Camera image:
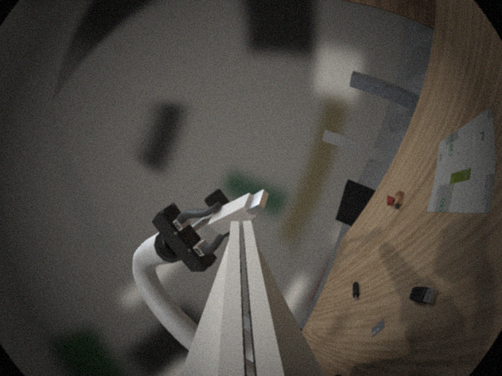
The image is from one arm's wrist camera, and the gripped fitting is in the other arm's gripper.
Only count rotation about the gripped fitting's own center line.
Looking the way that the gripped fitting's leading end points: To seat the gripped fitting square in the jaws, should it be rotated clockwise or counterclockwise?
counterclockwise

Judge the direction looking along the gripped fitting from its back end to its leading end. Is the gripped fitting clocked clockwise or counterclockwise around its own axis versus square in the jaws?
clockwise
